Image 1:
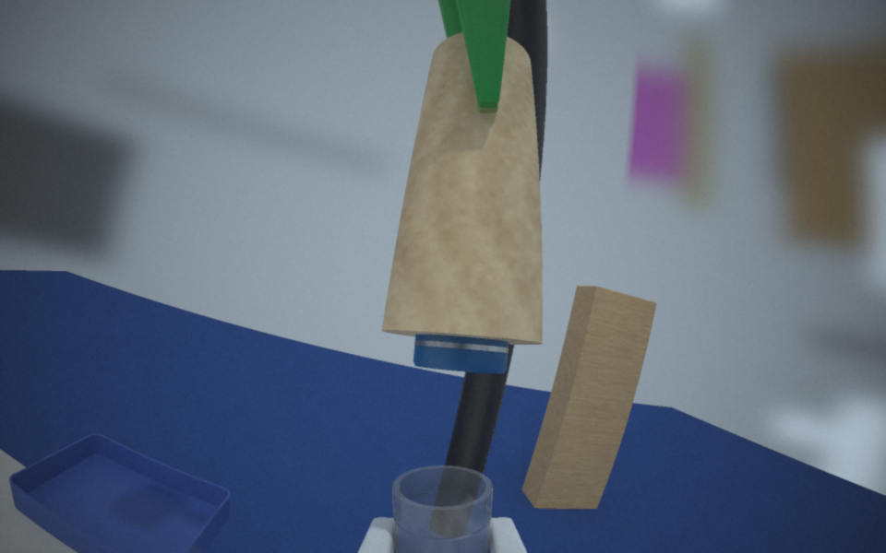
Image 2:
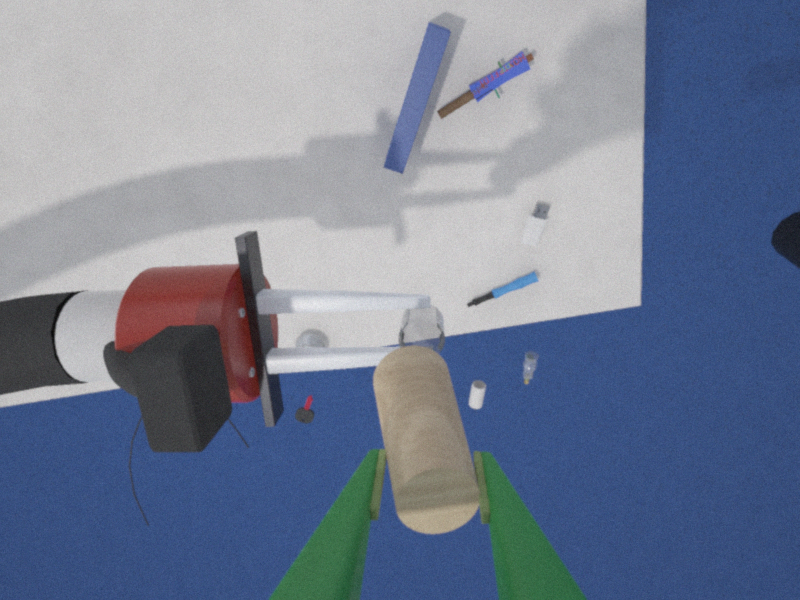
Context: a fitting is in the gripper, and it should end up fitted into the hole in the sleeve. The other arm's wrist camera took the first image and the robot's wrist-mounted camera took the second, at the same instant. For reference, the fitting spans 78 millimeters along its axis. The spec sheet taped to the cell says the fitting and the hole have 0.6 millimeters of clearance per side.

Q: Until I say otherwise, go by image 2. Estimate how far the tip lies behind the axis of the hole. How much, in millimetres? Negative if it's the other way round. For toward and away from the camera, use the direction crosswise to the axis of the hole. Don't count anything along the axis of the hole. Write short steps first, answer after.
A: Image 2: tip at (409, 371), hole at (421, 339)
Image 1: tip at (459, 369), hole at (442, 485)
Let g be the gap along the axis, d the offset away from image 2's camera, and s the offset to the right in image 2
s ≈ -4.6 mm
In image 2 it looks 15.1 mm out along the axis: 0.38 g + 0.92 d + 0.02 s = 15.1
In image 1 it looks 24.1 mm out along the axis: 0.89 g - 0.05 d + 0.46 s = 24.1
Solving: g = 29.7 mm, d = 4.2 mm
Answer: 4.2
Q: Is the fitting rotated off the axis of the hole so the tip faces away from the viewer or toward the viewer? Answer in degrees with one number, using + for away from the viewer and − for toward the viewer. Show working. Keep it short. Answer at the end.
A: Tip at (409, 371)
50 mm back along its center line: (425, 442)
If it were straight, that would be at (403, 434)
The difference has a component of 8.3 px away from the viewer
At about 2.39 px/mm, that's 8.3 / 2.39 = 3.5 mm
Its rear end leans asin(3.5 / 50) = 4° that way, so its tip points toward the viewer
Answer: -4
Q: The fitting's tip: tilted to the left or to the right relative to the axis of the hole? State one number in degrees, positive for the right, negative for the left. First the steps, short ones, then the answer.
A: Tip at (409, 371)
50 mm back along its center line: (425, 442)
If it were straight, that would be at (403, 434)
The difference has a component of 22.0 px to the right
At about 2.77 px/mm, that's 22.0 / 2.77 = 7.9 mm
Its rear end leans asin(7.9 / 50) = 9° that way, so its tip points to the left
Answer: -9
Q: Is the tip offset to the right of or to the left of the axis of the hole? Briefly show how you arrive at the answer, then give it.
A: Tip at (409, 371), hole at (421, 339)
Gap along the axis ≈ 29.8 mm
Pushed straight in, it lands at (412, 345)
Its miss has a component of 9.0 px to the left
Scale that way ≈ 1.96 px/mm
Offset = 9.0 / 1.96 = 4.6 mm
Answer: Left
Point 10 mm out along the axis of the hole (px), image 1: (442, 448)
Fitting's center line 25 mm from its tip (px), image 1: (468, 254)
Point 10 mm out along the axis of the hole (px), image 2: (421, 347)
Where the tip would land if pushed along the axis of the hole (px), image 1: (458, 495)
